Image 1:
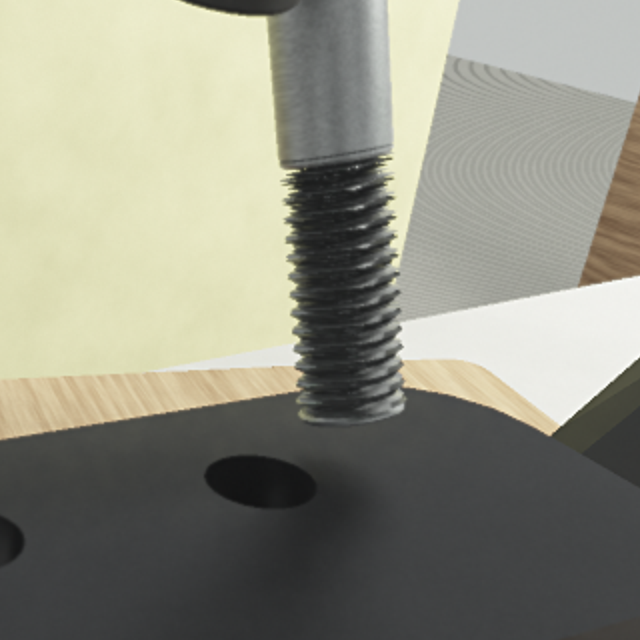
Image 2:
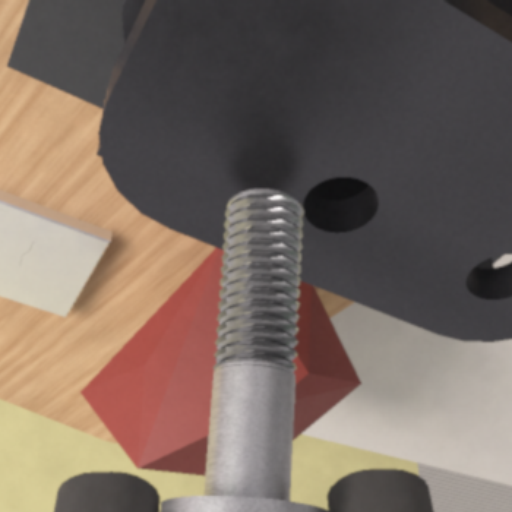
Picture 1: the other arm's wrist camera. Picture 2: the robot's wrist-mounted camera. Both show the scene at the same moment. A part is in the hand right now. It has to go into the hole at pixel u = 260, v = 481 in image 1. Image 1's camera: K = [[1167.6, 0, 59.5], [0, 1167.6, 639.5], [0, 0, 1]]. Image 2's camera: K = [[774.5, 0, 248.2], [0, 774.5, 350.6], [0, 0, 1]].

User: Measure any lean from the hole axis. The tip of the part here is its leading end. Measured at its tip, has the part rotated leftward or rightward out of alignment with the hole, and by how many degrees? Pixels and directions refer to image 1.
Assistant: Rightward, 15°
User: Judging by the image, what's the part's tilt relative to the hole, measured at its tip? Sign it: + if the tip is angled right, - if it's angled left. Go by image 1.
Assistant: 15°
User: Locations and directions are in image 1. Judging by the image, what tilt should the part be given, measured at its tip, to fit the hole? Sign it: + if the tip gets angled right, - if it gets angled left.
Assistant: -15°
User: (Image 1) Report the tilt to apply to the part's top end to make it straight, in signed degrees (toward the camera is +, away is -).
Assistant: +9°
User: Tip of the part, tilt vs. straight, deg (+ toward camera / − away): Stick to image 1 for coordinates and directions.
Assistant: 9°
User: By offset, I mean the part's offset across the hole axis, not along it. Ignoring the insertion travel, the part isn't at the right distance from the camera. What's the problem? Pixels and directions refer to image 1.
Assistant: It's too far from the camera.
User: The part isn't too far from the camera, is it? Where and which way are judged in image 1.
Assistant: Yes, it is.
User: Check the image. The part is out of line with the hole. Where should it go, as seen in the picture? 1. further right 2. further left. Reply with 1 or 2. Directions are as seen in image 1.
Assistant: 2
